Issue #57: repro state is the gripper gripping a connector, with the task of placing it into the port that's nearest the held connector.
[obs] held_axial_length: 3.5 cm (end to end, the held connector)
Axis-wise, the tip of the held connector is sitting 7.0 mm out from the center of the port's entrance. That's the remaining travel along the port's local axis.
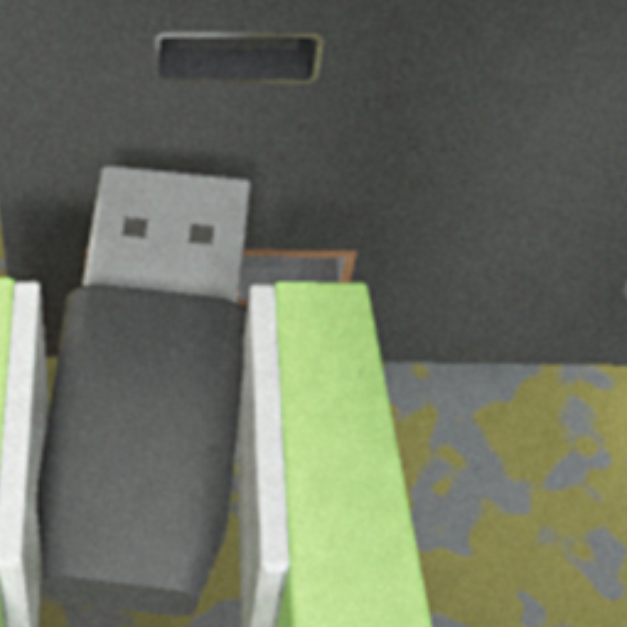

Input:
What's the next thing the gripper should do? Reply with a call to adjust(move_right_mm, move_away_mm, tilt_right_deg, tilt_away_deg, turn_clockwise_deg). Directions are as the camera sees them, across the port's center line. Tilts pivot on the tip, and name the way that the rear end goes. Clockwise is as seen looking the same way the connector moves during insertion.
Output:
adjust(5.1, -7.5, 7, -4, 0)

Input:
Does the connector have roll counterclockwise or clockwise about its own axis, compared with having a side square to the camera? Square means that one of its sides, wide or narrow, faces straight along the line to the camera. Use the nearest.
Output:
counterclockwise

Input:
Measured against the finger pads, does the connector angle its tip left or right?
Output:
right

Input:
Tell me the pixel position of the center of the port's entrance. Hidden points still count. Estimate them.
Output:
(237, 58)

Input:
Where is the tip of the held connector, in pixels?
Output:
(175, 186)

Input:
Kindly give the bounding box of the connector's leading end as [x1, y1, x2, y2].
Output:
[102, 163, 250, 208]

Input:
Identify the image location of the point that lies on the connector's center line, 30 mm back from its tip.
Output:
(129, 529)

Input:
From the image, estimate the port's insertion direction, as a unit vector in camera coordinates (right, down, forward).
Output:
[0.03, -0.85, 0.52]

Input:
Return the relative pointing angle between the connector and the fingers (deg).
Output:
11°

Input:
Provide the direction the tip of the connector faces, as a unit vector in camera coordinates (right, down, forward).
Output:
[0.13, -0.88, 0.45]

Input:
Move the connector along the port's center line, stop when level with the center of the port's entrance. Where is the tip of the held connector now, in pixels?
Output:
(175, 120)

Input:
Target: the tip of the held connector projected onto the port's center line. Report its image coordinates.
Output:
(239, 126)
